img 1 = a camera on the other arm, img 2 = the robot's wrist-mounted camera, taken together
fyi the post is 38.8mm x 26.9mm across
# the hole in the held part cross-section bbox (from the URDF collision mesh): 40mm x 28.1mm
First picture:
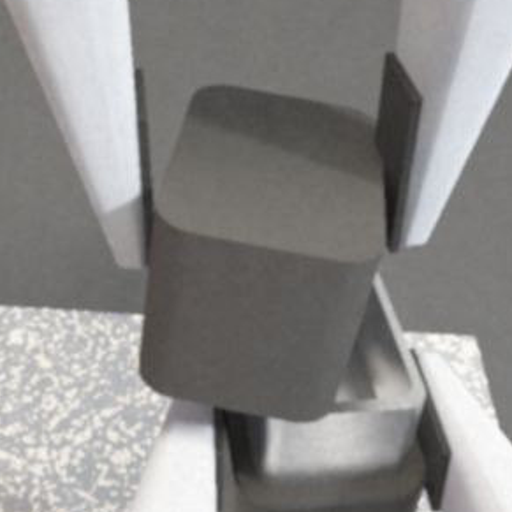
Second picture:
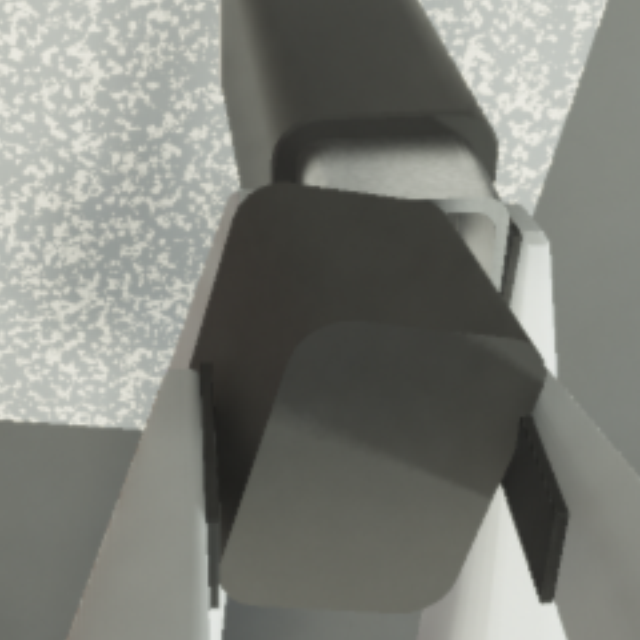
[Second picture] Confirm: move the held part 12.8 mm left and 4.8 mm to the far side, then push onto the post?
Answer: No. That move goes the wrong way. Tilt the held part's back end 6.0° left, pivoting on its leading end. Twist it 14.4° counterclockwise, as seen from its back end. Shift the held part 12.8 mm right and 4.8 mm to the far side. Then guide it straight on.
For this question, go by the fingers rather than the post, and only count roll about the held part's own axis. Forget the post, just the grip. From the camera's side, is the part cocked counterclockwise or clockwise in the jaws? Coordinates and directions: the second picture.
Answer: clockwise
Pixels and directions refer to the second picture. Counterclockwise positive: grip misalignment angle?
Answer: -14.4°
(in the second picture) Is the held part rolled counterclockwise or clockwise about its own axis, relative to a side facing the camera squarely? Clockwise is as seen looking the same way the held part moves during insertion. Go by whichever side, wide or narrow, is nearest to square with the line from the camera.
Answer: clockwise
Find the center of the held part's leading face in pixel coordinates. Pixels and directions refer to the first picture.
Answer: (246, 316)
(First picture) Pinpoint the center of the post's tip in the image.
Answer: (323, 325)
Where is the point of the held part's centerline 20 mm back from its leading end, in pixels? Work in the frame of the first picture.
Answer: (265, 225)
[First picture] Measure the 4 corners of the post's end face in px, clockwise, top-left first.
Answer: (232, 258), (369, 251), (432, 407), (264, 418)
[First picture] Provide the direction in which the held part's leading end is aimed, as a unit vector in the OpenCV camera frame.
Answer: [-0.12, 0.80, 0.59]
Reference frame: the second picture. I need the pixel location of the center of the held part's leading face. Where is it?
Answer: (311, 323)
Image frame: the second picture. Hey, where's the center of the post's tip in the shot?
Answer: (403, 316)
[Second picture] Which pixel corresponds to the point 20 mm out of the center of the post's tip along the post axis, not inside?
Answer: (435, 406)
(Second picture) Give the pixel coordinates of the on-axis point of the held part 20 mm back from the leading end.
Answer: (350, 414)
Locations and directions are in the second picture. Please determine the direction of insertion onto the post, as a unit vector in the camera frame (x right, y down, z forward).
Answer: [-0.04, -0.49, 0.87]
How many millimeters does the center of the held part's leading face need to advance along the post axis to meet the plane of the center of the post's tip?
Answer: 2.3 mm
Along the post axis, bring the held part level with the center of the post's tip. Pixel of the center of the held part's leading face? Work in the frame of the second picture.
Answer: (309, 314)
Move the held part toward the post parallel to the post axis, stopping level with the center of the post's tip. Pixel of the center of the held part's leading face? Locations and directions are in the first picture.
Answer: (245, 326)
